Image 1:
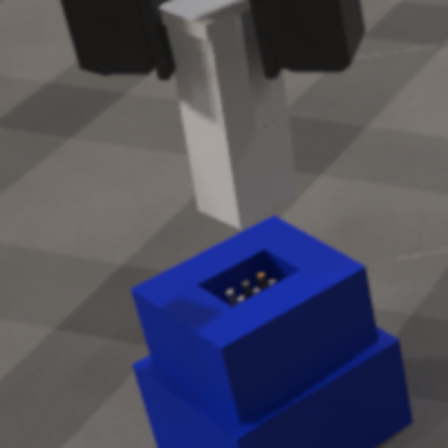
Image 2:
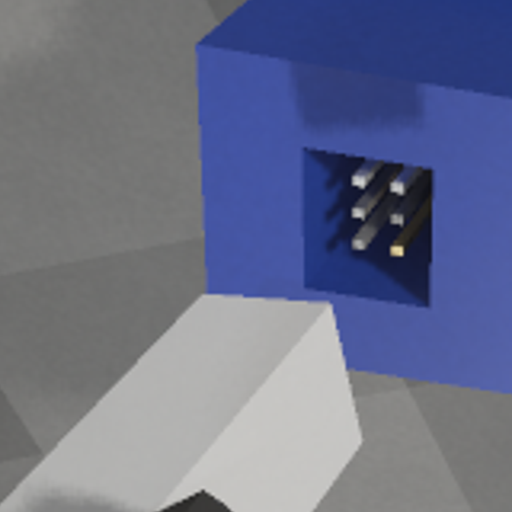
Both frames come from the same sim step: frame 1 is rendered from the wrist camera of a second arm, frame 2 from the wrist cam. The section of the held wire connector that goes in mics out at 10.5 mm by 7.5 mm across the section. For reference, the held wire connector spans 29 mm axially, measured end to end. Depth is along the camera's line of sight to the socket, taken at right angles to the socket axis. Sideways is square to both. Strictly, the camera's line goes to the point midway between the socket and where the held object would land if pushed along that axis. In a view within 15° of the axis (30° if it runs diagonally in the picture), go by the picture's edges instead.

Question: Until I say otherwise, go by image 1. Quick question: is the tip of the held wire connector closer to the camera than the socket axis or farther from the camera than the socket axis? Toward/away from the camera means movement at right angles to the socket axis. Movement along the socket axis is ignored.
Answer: farther
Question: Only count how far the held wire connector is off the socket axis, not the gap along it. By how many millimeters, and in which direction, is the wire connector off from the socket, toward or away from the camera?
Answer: 1.2 mm away from the camera
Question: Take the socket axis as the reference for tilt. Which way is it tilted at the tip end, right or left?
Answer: left
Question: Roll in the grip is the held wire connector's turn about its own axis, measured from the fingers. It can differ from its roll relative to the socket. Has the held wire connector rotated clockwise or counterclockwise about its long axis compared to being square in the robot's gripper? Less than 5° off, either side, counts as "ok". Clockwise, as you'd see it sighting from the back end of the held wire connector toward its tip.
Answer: clockwise
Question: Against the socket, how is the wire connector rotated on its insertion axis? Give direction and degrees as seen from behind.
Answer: Anticlockwise 9°
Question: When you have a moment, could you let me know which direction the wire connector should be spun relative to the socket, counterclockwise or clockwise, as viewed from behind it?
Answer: Clockwise
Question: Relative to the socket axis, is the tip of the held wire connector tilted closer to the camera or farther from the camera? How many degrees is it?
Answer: farther, 2°
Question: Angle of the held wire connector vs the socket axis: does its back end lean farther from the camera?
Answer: no
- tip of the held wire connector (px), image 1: (249, 203)
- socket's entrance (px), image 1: (249, 277)
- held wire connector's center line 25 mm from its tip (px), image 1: (223, 30)
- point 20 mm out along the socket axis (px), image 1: (218, 148)
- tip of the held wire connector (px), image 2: (287, 366)
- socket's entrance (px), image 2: (367, 229)
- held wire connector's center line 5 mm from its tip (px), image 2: (237, 425)
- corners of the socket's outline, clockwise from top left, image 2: (301, 147), (433, 168), (430, 308), (303, 288)
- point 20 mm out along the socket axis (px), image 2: (195, 447)
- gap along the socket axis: 10.5 mm
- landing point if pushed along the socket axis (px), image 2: (368, 261)
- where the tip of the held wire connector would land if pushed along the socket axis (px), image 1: (263, 269)
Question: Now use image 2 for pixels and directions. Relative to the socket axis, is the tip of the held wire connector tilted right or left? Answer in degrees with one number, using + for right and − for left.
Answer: 2
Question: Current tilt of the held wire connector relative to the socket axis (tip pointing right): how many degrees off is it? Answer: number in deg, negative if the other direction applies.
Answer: 2
